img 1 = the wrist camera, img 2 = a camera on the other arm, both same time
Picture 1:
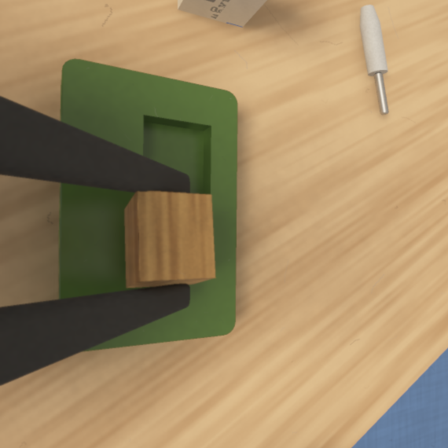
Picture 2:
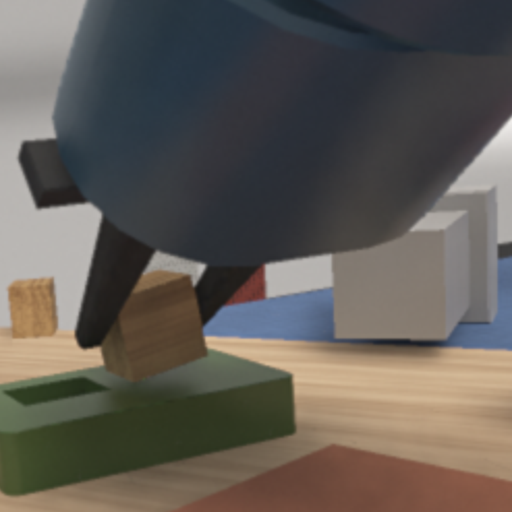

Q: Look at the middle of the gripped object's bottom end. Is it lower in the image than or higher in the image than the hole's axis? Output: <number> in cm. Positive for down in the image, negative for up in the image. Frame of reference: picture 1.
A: 2.71
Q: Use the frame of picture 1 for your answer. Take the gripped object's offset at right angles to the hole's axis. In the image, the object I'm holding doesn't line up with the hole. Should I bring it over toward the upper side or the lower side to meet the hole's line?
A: upper
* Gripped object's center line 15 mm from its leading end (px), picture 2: (144, 310)
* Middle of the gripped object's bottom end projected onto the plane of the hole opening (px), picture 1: (157, 247)
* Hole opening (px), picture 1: (178, 159)
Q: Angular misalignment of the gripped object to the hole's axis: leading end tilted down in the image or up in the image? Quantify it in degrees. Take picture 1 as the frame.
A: 9° down
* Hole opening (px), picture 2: (55, 390)
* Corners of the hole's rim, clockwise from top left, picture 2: (1, 391), (83, 376), (112, 389), (24, 406)
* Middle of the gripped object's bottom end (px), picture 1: (159, 248)
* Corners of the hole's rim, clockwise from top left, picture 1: (143, 114), (211, 125), (210, 200), (142, 196)
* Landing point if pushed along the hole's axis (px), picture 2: (157, 376)
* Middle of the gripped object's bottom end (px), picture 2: (156, 363)
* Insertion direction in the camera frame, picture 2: [0.09, 0.98, 0.20]
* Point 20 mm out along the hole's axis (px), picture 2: (48, 316)
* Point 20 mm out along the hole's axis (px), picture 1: (196, 148)
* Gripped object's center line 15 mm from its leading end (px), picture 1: (171, 240)
